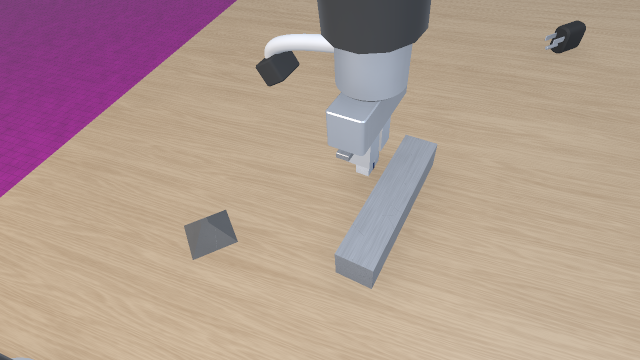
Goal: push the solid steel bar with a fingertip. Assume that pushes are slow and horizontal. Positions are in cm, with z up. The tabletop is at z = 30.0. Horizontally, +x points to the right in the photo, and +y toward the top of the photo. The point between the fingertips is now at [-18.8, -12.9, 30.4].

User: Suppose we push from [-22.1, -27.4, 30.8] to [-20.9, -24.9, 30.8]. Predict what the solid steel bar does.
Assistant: It slides along with almost no turn.
